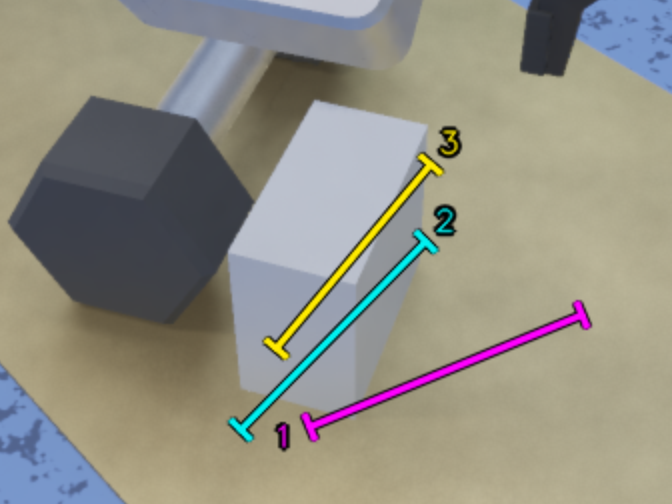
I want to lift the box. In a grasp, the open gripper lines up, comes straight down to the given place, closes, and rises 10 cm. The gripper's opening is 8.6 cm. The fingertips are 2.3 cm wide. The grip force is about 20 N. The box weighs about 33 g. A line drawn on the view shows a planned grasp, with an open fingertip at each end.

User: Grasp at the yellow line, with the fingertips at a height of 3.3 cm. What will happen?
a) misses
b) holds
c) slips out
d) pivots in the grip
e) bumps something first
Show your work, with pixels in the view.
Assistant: Open fingertips: (276, 348) and (430, 164)
Way in: clear.
The fingers overlap it by 2.4 cm from their tips.
Width at the pads: 7.0 cm
Once gripped, the pads press on it about 5° from head-on.
Weight: about 33 g
Center of mass: (334, 257), 0.8 cm horizontally from the middle of where it's gripped
The pads can hold that.
Answer: b
